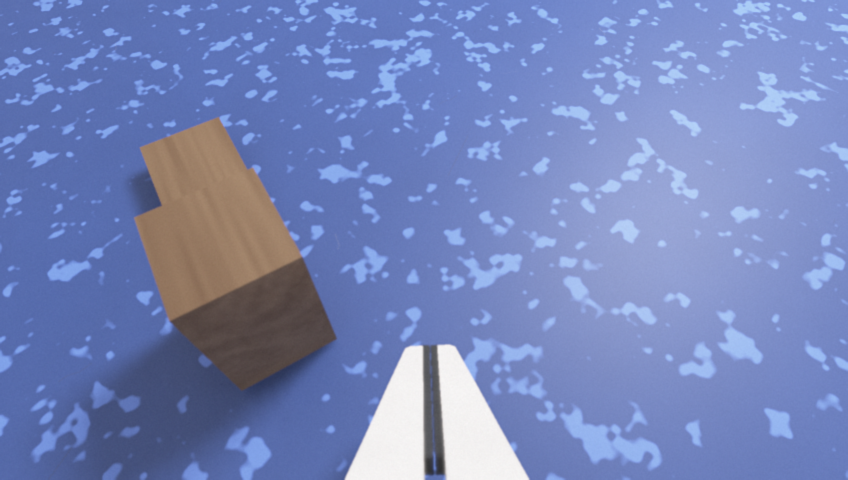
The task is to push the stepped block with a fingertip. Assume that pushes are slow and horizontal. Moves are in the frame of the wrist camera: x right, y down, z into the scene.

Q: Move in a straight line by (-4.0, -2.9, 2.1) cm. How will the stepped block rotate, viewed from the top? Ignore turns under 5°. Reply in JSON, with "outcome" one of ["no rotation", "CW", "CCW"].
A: {"outcome": "no rotation"}
